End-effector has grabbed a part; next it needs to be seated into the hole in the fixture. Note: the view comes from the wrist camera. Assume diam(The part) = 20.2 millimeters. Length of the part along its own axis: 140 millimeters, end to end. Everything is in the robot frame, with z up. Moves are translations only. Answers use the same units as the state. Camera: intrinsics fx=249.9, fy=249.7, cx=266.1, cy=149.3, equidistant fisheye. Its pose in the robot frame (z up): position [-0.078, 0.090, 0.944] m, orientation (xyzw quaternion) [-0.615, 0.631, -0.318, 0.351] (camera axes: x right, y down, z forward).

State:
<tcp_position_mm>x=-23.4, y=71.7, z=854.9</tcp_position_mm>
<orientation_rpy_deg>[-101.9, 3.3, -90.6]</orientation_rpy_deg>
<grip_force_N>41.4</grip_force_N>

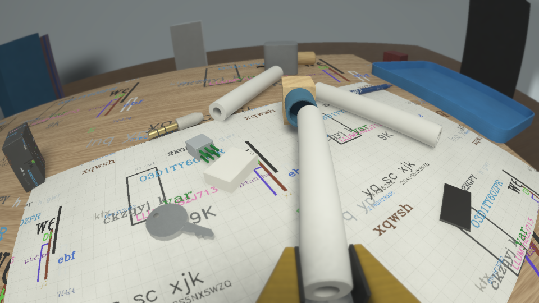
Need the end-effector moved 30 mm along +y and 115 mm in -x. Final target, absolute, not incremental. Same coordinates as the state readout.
x=-138.4, y=101.7, z=854.9

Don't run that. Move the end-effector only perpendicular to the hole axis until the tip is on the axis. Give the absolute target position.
x=-23.3, y=77.4, z=857.6

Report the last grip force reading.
41.4 N
